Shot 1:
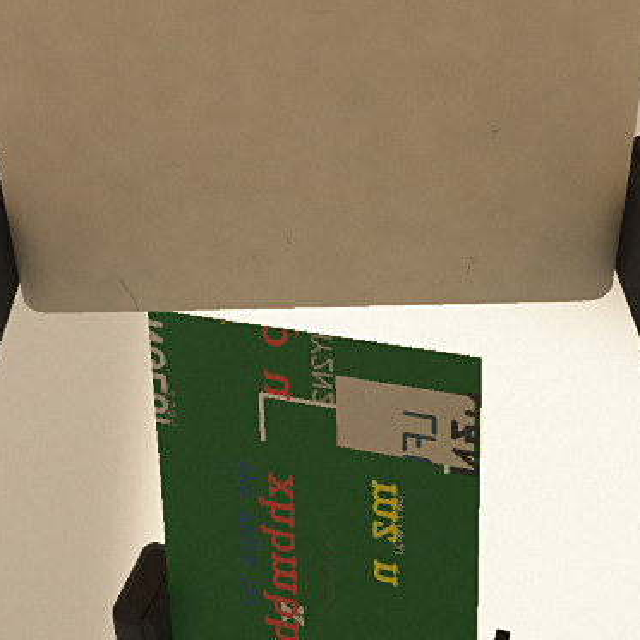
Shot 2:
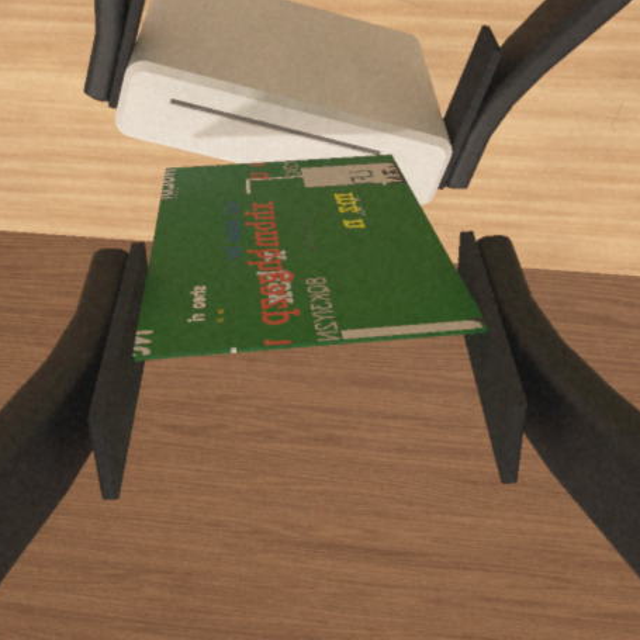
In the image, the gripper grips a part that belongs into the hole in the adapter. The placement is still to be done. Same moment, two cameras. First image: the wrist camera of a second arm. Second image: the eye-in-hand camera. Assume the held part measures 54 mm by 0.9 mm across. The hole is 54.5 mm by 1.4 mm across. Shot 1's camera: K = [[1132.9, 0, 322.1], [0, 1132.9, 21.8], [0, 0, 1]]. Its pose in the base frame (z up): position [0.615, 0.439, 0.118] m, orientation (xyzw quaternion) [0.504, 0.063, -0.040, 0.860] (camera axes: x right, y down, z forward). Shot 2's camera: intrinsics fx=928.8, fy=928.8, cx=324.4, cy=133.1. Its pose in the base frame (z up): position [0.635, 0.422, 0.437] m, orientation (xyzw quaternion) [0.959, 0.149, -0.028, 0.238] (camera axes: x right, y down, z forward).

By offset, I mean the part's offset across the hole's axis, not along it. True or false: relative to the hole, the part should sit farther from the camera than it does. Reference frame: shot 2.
False

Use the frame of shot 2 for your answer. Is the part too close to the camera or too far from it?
Too far

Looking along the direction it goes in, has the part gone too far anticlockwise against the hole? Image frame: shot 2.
Yes

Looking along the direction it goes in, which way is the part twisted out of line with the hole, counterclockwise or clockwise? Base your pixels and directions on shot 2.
It's twisted 18° counterclockwise out of line.

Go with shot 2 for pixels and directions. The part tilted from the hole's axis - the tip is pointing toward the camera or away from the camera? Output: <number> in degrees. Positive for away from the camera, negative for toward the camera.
13

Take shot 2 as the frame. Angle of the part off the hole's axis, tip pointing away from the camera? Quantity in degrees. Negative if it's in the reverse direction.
13

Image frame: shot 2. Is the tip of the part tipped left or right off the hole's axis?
left

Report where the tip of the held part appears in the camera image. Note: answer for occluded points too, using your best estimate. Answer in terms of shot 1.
(307, 332)

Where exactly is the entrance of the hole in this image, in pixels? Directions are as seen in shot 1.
(297, 278)

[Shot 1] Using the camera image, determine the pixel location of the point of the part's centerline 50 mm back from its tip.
(316, 597)

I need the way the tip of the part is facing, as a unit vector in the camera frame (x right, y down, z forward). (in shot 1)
[-0.02, -0.96, -0.28]

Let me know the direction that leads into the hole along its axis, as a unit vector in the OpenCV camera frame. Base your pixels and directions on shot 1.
[-0.01, -0.87, -0.49]

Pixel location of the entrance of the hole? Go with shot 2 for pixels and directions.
(277, 128)

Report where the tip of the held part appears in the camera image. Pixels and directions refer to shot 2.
(280, 162)

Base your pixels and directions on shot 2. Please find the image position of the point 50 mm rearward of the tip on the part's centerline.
(296, 247)

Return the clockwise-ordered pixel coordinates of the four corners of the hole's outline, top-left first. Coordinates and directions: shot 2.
(175, 99), (378, 151), (376, 155), (173, 104)

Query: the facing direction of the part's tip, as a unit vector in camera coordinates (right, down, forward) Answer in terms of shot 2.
[-0.11, -0.29, 0.95]

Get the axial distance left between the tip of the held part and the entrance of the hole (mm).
12.7 mm

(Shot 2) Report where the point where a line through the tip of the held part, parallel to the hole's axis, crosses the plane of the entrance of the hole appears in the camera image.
(280, 136)

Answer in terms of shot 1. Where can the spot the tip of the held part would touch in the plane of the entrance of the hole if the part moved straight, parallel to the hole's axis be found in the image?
(306, 269)

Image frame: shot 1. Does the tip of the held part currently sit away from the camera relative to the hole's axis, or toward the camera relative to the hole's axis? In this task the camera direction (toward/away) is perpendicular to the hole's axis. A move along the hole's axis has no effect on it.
away
